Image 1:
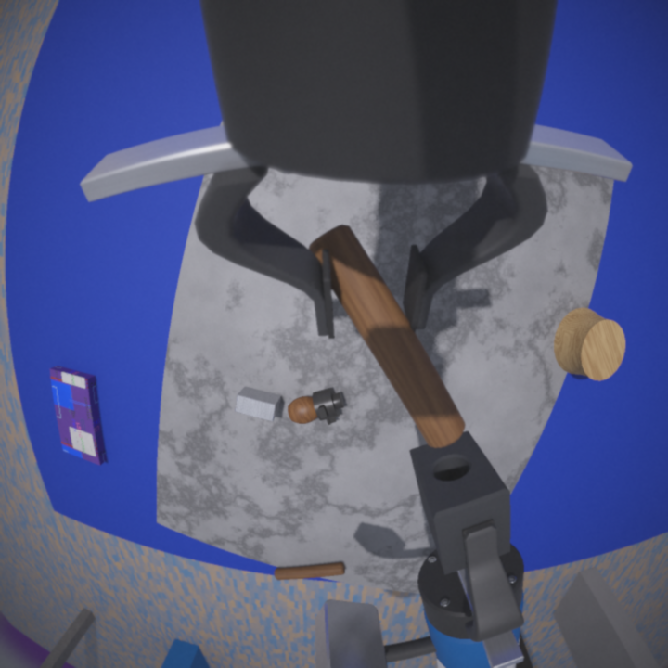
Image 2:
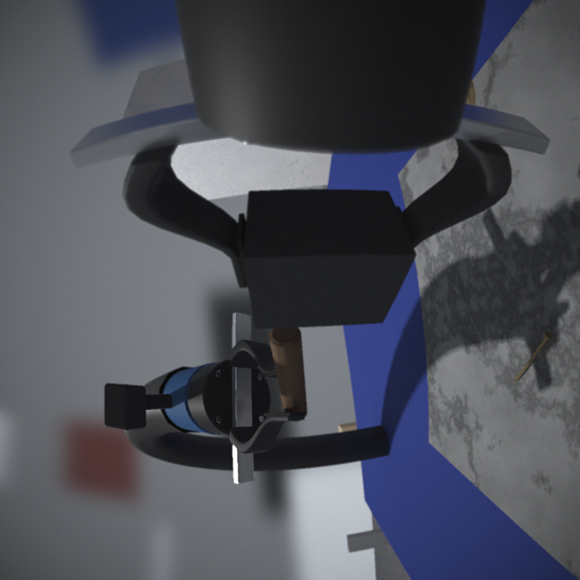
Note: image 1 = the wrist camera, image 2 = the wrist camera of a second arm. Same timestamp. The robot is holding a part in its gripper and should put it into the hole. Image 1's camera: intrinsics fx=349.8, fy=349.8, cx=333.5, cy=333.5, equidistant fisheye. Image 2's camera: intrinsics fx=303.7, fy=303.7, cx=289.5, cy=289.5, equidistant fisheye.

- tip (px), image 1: (447, 435)
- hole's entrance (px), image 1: (450, 467)
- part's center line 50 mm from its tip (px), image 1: (379, 319)
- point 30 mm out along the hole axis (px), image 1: (440, 409)
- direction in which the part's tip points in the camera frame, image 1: [0.53, 0.84, 0.13]
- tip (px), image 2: (284, 332)
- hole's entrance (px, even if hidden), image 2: (318, 297)
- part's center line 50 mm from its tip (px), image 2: (292, 388)
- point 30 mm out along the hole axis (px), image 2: (313, 331)
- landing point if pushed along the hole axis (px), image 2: (284, 302)
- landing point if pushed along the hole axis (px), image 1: (456, 487)

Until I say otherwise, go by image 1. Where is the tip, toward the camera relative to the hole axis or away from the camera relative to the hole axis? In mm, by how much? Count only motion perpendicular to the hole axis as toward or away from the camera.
toward, 14.2 mm

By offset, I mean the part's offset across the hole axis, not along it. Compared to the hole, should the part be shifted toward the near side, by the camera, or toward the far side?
Toward the far side, 14.2 mm.

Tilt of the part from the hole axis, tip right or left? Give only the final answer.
right

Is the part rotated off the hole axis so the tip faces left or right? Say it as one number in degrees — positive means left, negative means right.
-16.0

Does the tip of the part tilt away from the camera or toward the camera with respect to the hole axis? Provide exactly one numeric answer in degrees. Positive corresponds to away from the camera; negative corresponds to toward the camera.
-1.5

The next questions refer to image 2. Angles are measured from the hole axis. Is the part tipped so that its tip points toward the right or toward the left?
Its tip points toward the left.

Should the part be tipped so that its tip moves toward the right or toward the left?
Its tip should move toward the right.
